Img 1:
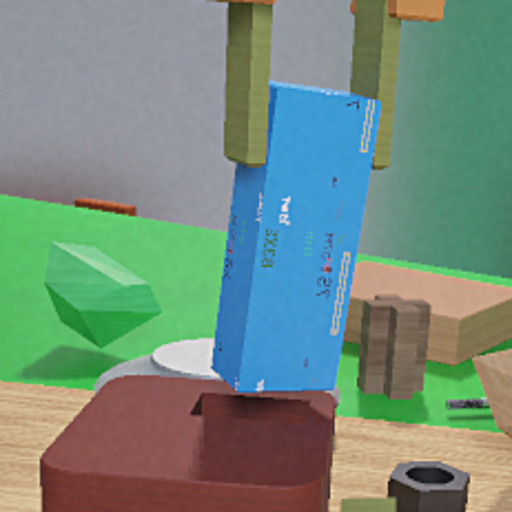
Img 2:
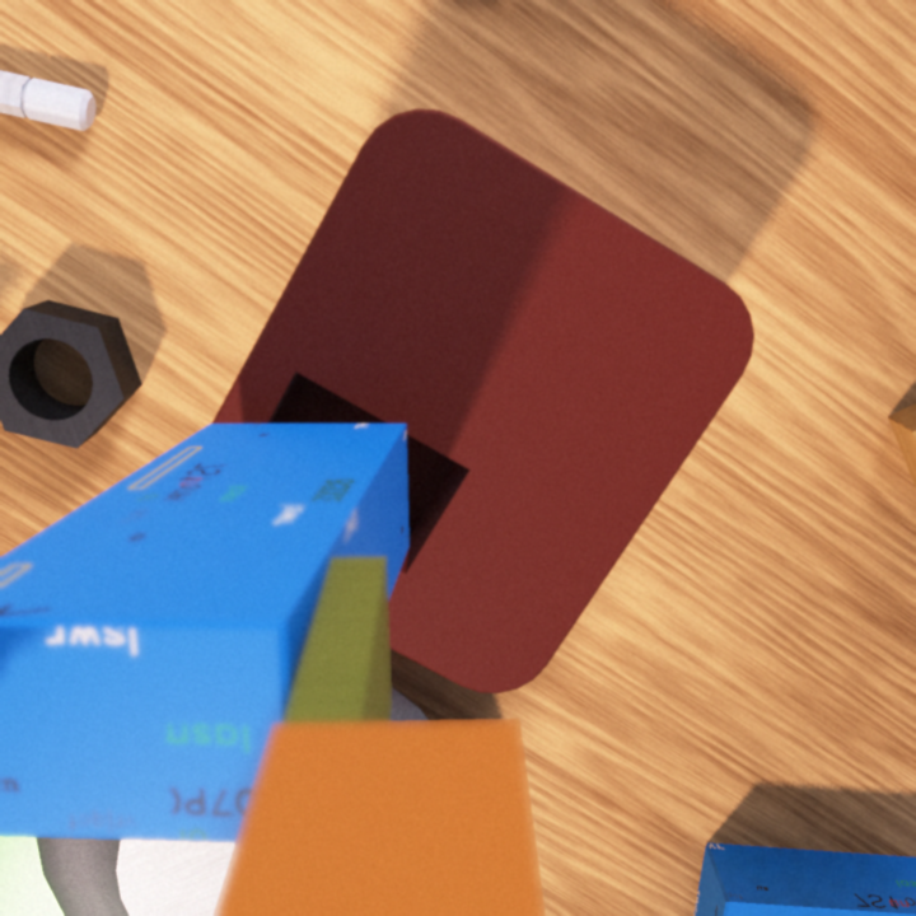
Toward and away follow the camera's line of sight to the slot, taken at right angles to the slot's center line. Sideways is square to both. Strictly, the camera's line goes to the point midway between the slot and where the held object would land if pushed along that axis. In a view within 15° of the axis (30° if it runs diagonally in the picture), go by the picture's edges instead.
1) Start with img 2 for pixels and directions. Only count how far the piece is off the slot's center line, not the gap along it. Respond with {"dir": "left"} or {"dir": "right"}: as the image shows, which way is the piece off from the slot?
{"dir": "left"}

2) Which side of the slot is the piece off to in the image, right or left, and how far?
Left, 6.2 mm

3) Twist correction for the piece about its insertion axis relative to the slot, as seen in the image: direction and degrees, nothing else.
clockwise 31°

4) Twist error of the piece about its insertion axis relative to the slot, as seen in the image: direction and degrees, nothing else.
counterclockwise 31°

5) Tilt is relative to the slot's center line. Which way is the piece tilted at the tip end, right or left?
Right

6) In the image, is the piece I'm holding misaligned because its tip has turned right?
Yes
